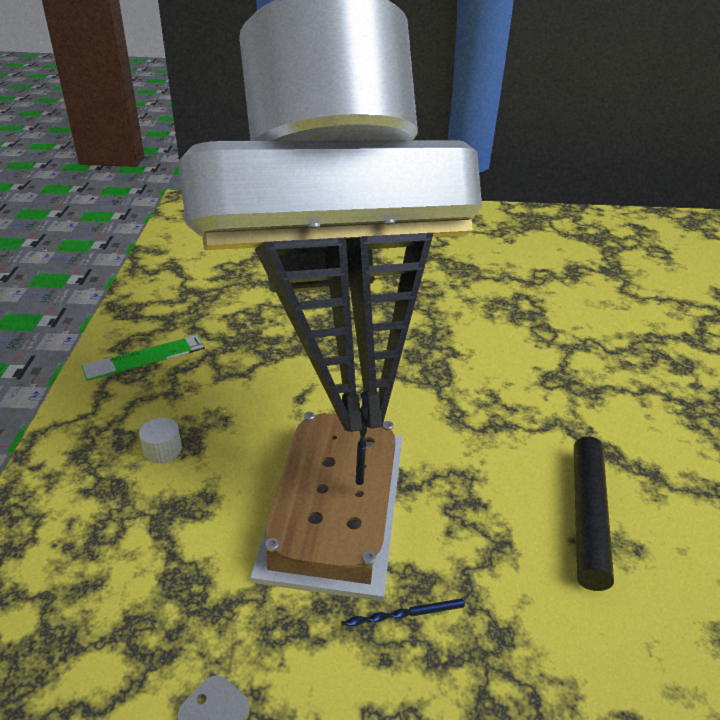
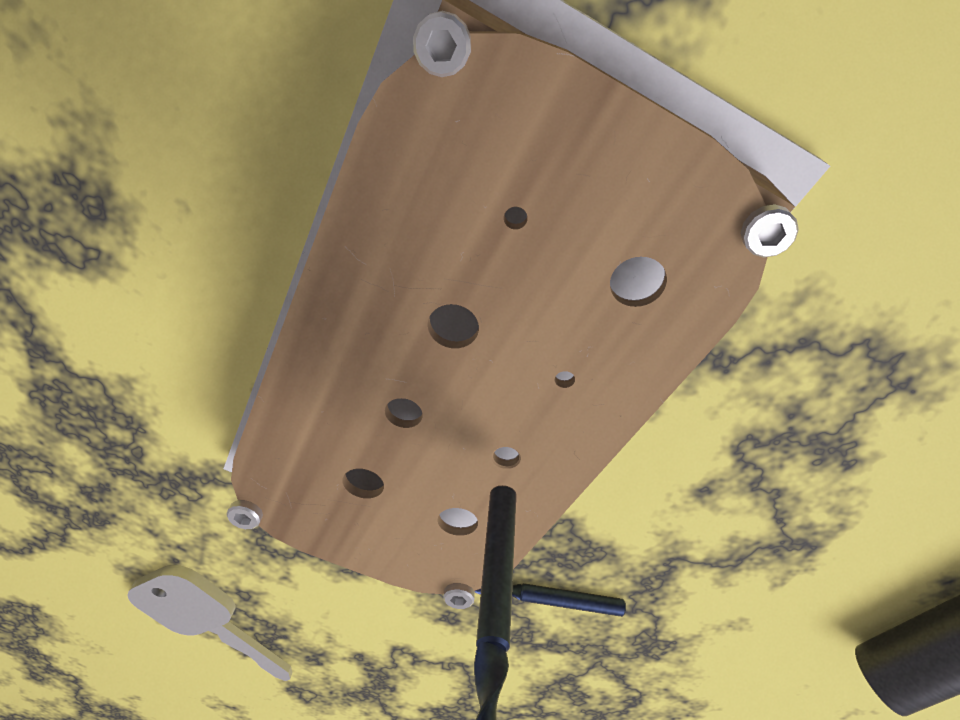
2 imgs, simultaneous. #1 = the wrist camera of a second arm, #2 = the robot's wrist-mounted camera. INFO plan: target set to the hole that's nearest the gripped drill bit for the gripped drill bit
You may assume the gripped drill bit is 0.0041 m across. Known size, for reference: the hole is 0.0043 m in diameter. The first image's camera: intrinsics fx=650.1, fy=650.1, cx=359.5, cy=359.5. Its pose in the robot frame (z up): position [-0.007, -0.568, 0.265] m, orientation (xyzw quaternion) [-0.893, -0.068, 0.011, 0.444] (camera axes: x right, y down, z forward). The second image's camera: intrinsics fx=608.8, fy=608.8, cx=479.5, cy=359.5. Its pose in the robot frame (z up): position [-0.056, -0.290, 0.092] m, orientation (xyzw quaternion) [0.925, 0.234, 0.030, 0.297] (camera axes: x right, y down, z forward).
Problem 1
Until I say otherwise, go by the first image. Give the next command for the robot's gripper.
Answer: It's lined up and straight, so slide it straight in.
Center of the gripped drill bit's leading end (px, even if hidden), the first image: (359, 482)
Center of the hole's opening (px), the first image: (359, 493)
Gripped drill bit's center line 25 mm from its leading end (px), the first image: (361, 445)
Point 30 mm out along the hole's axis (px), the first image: (361, 450)
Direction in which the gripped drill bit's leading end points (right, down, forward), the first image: [-0.04, 0.80, 0.60]
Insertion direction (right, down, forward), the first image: [-0.04, 0.80, 0.60]
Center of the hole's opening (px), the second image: (506, 457)
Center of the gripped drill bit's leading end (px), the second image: (503, 492)
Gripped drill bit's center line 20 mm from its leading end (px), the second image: (495, 609)
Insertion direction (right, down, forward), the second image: [0.08, -0.56, 0.82]
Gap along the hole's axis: 7.8 mm
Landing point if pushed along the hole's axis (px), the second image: (505, 457)
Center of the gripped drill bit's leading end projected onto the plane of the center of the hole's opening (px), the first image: (358, 493)
